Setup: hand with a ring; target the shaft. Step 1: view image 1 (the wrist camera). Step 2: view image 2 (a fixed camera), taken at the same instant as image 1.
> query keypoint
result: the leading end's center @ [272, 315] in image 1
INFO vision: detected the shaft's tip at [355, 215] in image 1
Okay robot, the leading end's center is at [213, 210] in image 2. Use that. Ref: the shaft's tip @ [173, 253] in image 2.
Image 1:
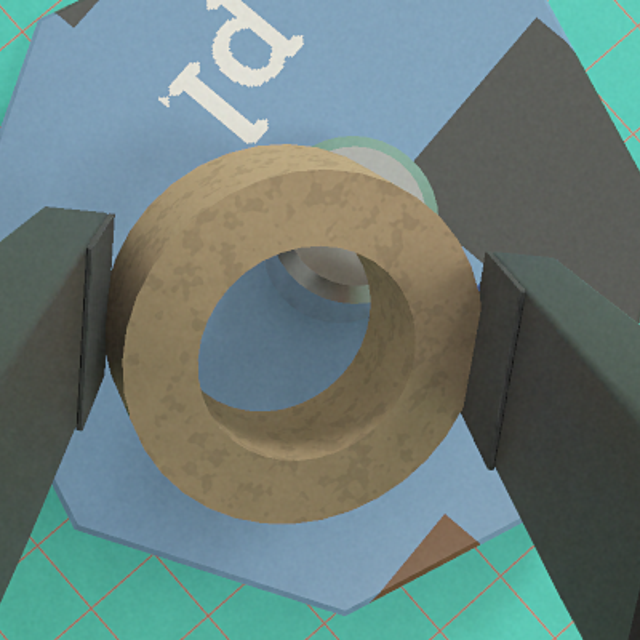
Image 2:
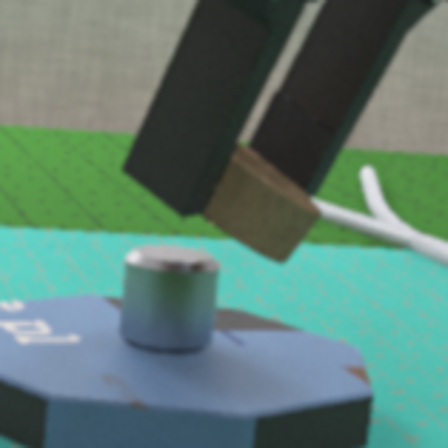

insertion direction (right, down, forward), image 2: [-0.10, 0.97, 0.23]
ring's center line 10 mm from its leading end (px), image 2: [242, 171]
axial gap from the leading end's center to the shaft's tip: 13.0 mm
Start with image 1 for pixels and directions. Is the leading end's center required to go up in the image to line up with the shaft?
yes
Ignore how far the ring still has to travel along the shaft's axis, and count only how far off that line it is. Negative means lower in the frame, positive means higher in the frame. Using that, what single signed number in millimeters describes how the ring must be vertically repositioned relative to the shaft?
+14.1 mm
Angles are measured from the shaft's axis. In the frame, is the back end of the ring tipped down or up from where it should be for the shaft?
down
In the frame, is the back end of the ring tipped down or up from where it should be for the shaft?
down
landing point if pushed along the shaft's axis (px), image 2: [207, 271]
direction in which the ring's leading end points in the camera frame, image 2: [-0.59, 0.79, 0.19]
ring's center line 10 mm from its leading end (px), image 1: [300, 347]
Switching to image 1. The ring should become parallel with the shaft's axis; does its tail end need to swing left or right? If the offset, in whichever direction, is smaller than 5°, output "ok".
left
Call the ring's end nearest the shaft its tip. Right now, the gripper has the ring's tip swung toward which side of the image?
Left
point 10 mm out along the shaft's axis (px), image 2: [178, 208]
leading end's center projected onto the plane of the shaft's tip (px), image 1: [266, 331]
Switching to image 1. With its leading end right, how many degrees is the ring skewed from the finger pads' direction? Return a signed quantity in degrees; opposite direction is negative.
-16
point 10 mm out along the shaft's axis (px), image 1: [366, 195]
